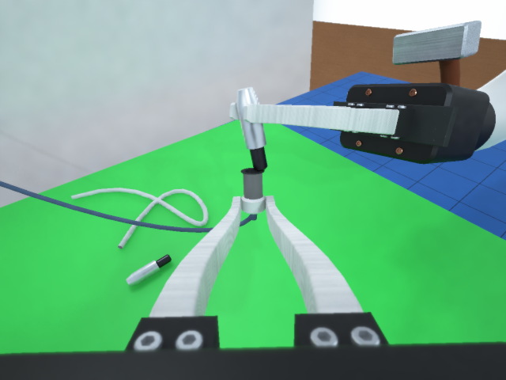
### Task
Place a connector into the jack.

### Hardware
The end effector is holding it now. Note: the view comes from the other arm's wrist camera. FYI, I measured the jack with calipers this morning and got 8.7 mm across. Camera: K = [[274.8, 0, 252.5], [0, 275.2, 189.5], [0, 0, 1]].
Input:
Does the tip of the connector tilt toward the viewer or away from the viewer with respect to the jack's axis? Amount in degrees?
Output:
away, 5 deg
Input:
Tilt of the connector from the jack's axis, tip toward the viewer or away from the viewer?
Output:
away
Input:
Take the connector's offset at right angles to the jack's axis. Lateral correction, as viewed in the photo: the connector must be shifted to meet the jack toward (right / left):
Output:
Left
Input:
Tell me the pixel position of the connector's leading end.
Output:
(260, 169)
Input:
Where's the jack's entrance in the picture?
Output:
(252, 171)
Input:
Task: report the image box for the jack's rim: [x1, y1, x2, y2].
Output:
[244, 168, 260, 173]
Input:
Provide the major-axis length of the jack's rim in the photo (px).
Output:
15 px
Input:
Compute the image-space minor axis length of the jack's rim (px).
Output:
4 px
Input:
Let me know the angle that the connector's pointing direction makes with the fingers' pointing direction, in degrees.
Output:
108 deg
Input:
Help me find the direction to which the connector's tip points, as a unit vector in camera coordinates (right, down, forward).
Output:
[0.20, 0.88, 0.43]
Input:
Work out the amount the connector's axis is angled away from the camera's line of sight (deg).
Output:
69 deg
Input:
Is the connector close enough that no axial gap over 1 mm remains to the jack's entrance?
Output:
yes
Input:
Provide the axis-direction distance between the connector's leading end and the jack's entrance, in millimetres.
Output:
1 mm
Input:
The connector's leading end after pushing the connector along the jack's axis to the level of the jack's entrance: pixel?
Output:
(260, 170)
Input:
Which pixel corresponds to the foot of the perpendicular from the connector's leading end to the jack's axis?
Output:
(252, 169)
